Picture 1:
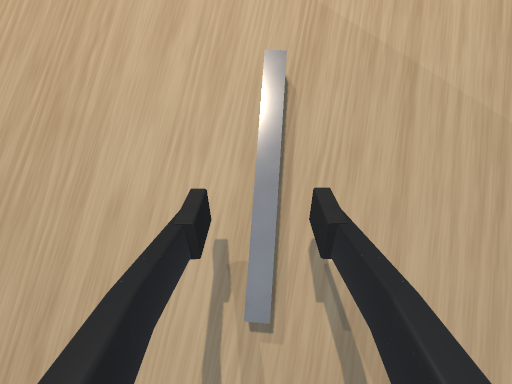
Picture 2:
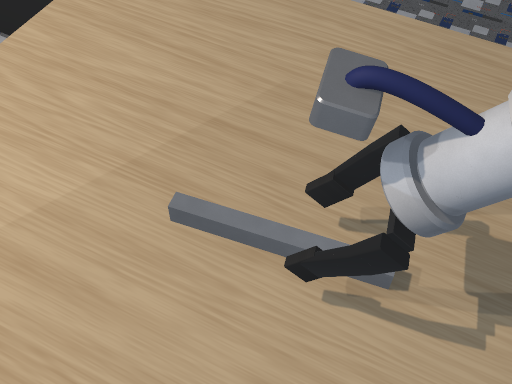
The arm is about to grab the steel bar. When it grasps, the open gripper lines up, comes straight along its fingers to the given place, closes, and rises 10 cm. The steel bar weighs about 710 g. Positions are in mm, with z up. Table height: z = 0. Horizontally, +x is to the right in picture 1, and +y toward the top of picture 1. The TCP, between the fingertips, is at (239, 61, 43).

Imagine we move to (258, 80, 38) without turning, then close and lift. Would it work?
No.

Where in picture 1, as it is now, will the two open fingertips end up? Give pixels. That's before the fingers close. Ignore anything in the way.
(238, 180) and (335, 179)
